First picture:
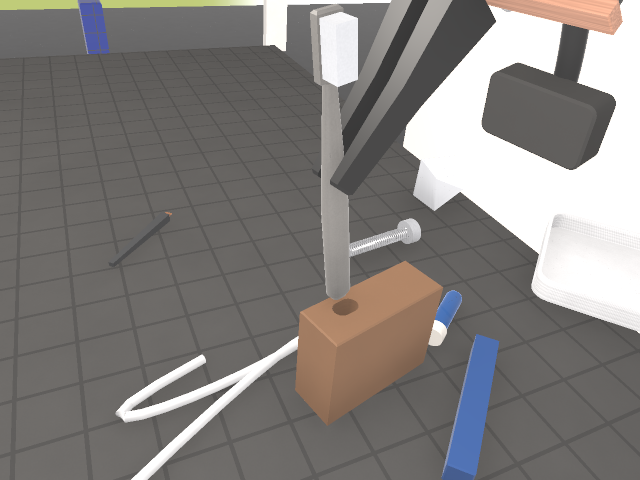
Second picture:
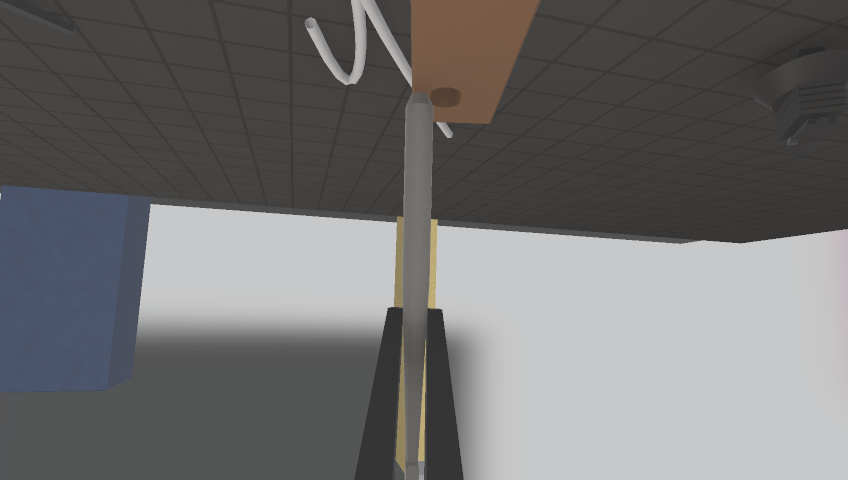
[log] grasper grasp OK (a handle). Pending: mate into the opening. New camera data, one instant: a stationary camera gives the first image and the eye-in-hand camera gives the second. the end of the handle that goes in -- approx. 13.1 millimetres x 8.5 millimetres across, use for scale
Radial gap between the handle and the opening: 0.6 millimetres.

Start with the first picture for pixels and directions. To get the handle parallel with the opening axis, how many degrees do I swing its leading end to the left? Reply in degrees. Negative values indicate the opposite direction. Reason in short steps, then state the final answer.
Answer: Leading end at [338, 295]
50 mm back along its center line: [335, 218]
If it were straight, that would be at [348, 212]
The difference has a component of 11.7 px to the left
At about 2.21 px/mm, that's 11.7 / 2.21 = 5.3 mm
Its back end leans asin(5.3 / 50) = 6° that way, so its leading end points to the right
Answer: 6
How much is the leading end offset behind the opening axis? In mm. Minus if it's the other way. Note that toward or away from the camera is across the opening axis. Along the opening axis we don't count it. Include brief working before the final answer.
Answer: The first picture: leading end at [338, 295], opening at [345, 306]
The second picture: leading end at [419, 96], opening at [445, 97]
Let g be the gap along the axis, d the offset away from the first picture's camera, and s the offset to the right in the first picture
s ≈ -4.2 mm
In the first picture it looks 5.5 mm out along the axis: 0.74 g + 0.67 d + 0.01 s = 5.5
In the second picture it looks -0.5 mm out along the axis: 0.9 g - 0.32 d - 0.28 s = -0.5
Solving: g = 0.8 mm, d = 7.4 mm
Answer: 7.4
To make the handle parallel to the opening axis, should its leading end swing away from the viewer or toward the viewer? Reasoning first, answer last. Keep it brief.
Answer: If it were straight, the handle would be seen about 49° from end-on
It's seen about 43° from end-on
Its back end leans 49 - 43 = 6° toward the viewer, so its leading end points away from the viewer
Answer: Toward
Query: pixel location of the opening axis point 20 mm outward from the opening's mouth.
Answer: [349, 275]
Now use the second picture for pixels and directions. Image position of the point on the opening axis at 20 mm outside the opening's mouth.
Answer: [444, 158]
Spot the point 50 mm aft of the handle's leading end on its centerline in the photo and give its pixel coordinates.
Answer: [416, 255]
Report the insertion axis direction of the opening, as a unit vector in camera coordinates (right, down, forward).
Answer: [0.03, -0.99, 0.13]
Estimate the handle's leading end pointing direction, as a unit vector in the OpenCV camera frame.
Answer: [0.02, -1.00, -0.02]
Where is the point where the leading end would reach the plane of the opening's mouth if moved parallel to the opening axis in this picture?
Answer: [419, 93]
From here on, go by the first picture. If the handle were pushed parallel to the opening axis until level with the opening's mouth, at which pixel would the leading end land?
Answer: [338, 296]
